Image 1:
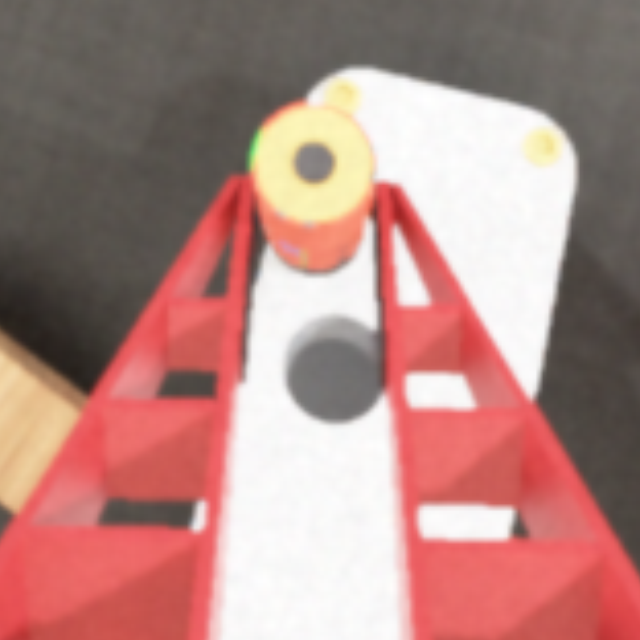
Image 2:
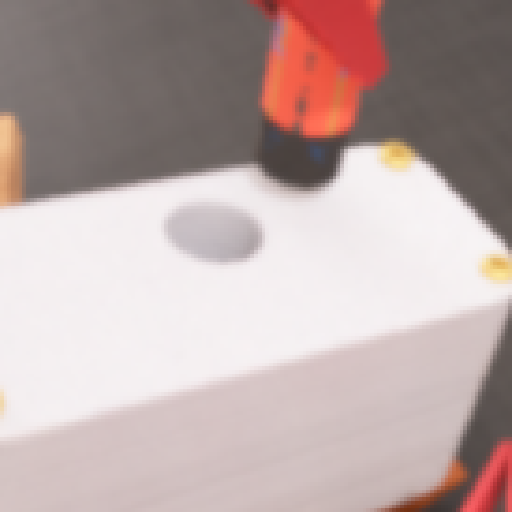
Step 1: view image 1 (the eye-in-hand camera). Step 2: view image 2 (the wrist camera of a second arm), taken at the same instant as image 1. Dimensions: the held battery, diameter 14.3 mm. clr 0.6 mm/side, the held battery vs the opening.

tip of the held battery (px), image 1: (315, 228)
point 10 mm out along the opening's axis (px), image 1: (336, 361)
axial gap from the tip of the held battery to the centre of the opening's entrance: 4.0 mm
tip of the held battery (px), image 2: (298, 164)
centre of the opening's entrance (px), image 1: (335, 368)
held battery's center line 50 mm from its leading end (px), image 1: (314, 163)
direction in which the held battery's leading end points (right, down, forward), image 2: [-0.24, 0.78, 0.58]

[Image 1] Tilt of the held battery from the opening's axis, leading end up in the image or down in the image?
up

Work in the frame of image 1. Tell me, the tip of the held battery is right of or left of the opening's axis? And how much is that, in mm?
left, 2.5 mm

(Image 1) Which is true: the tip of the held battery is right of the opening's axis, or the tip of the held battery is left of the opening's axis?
left
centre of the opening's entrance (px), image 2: (214, 231)
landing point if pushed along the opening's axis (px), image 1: (315, 233)
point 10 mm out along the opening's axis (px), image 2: (225, 178)

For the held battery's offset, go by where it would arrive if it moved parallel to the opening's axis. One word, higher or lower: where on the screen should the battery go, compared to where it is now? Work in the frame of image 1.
lower

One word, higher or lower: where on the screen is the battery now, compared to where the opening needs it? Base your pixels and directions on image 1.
higher
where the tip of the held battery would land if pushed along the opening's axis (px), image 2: (293, 183)
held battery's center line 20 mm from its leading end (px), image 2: (318, 61)

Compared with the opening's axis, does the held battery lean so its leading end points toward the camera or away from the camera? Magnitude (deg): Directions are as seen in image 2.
away, 1°
